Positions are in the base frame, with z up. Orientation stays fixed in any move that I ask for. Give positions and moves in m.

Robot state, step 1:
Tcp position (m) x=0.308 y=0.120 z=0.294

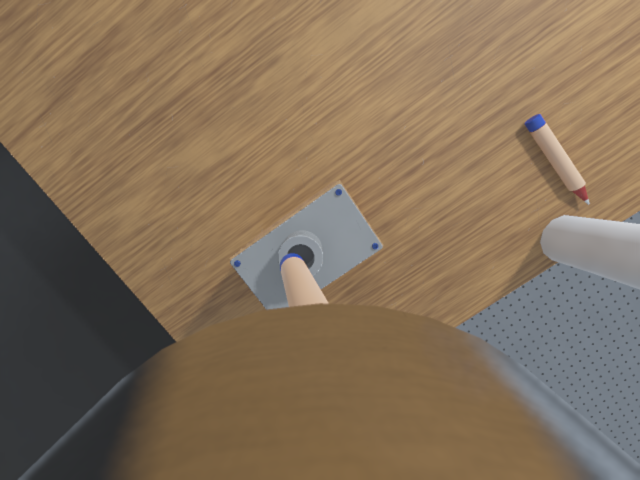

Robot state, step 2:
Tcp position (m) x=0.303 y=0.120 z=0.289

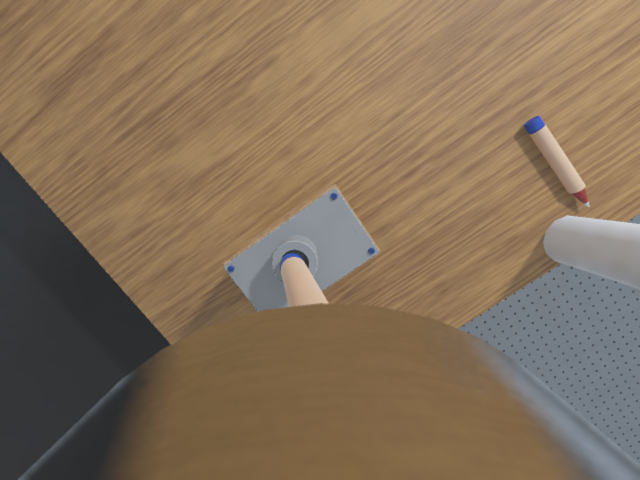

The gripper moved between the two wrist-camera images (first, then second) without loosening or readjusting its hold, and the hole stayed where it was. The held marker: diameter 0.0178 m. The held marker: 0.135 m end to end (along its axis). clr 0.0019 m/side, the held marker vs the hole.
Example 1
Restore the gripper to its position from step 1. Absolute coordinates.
x=0.308 y=0.120 z=0.294

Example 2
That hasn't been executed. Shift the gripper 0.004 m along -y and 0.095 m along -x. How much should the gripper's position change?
x=-0.095 y=-0.004 z=0.000
